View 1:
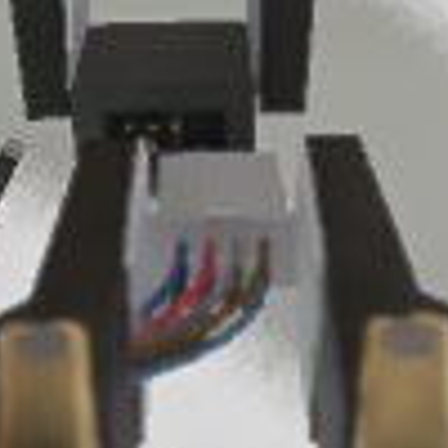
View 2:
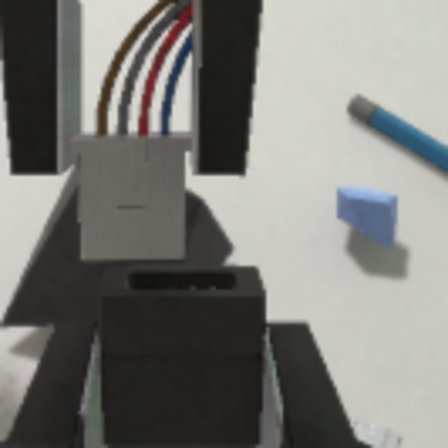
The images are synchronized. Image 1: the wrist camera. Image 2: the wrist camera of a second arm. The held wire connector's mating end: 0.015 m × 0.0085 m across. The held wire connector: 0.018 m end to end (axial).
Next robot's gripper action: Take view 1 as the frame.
Shift the held wire connector 7.1 mm to the left and 4.1 mm toward the viewer. Then slide it straight in.
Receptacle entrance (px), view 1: [164, 142]
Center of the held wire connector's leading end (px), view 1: [220, 181]
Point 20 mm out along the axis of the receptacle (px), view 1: [160, 222]
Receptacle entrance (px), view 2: [181, 279]
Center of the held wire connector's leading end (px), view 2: [134, 253]
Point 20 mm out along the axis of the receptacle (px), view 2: [181, 140]
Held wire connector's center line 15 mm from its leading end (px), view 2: [133, 153]
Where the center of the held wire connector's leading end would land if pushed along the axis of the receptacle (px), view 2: [134, 272]
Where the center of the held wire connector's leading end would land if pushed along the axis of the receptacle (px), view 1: [220, 171]

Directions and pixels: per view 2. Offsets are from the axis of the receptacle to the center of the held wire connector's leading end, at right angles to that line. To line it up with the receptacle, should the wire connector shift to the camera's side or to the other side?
the camera's side

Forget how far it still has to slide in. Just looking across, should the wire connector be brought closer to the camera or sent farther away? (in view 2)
closer

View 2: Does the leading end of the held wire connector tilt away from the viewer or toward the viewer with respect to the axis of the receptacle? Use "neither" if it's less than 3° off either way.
neither
